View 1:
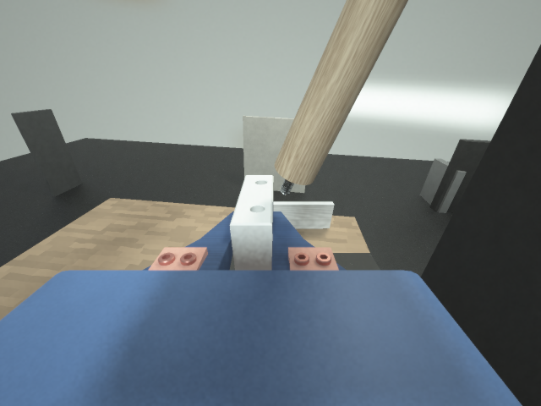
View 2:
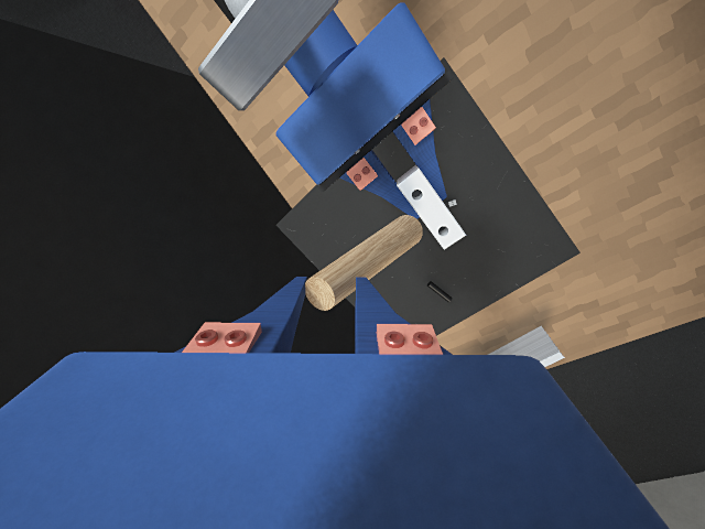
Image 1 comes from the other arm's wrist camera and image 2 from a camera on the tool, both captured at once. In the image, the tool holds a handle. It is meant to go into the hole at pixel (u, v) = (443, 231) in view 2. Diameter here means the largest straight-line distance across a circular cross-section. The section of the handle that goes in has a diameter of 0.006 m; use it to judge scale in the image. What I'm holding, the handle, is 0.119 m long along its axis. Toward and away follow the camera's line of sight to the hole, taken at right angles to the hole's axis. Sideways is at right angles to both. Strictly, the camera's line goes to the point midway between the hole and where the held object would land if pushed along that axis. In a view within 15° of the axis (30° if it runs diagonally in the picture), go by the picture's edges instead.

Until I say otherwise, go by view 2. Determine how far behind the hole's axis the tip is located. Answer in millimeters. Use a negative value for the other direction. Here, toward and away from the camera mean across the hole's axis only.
-13.1
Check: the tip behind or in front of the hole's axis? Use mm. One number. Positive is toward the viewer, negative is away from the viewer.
13.1
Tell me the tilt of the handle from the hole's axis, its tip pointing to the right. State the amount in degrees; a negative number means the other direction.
22
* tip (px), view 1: (284, 191)
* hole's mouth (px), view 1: (261, 182)
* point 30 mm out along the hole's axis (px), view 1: (259, 134)
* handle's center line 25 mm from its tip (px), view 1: (302, 155)
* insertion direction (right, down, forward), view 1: [0.00, 0.87, 0.48]
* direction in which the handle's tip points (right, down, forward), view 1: [-0.33, 0.70, 0.64]
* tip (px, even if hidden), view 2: (414, 225)
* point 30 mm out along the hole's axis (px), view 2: (450, 243)
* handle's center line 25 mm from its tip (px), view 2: (401, 234)
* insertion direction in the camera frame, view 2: [0.12, -0.38, 0.92]
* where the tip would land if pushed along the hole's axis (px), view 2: (414, 225)
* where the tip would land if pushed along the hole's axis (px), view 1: (284, 193)
